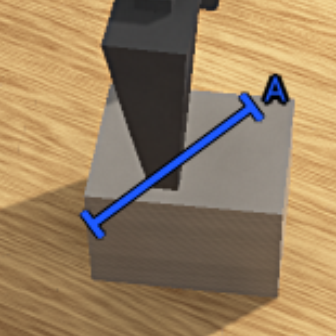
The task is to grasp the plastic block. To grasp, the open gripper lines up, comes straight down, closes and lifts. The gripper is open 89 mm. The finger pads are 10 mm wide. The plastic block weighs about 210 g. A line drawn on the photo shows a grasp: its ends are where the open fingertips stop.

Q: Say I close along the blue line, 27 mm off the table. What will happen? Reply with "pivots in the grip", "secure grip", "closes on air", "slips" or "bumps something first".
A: bumps something first
